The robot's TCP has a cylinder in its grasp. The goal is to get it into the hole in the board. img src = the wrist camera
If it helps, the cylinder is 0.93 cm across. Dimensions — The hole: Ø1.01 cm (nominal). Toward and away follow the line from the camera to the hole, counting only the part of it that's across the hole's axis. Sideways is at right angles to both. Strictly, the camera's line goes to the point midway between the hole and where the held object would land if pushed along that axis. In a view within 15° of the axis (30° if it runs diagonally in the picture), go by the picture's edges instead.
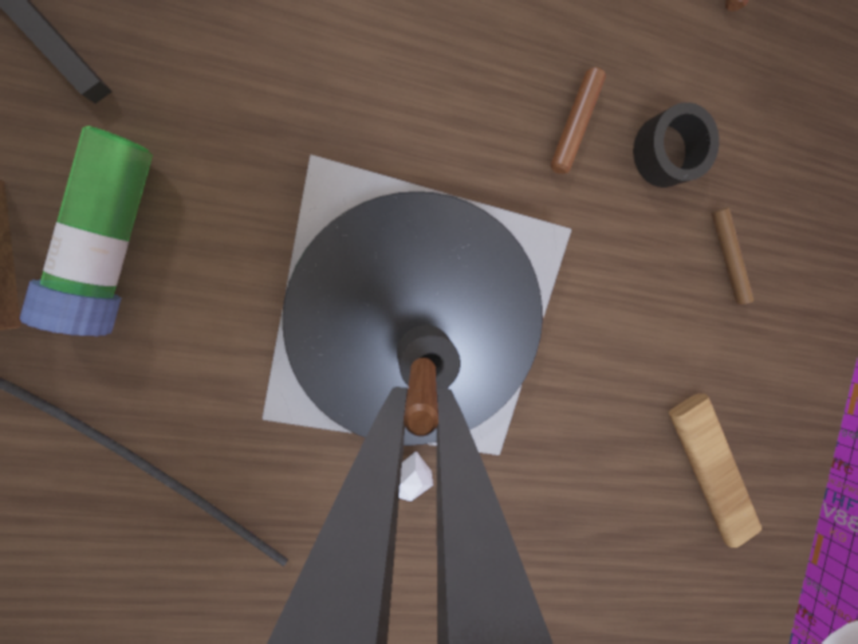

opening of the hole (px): (430, 365)
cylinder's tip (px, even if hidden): (422, 368)
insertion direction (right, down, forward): [-0.15, -0.24, 0.96]
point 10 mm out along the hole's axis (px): (434, 375)
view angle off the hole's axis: 22 degrees
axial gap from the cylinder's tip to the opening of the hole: 3 mm
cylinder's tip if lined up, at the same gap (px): (431, 368)
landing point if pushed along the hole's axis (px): (421, 365)
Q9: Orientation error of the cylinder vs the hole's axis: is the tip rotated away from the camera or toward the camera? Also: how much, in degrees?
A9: away, 7 degrees
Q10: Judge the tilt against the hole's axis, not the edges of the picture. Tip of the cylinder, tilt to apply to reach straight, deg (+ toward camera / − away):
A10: 7°
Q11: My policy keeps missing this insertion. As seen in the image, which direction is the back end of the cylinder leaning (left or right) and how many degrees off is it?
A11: Left, 6 degrees
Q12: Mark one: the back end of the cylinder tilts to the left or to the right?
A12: left
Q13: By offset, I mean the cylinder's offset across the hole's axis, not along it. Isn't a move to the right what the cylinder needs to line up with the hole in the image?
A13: Yes
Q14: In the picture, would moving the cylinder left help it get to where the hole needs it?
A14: No
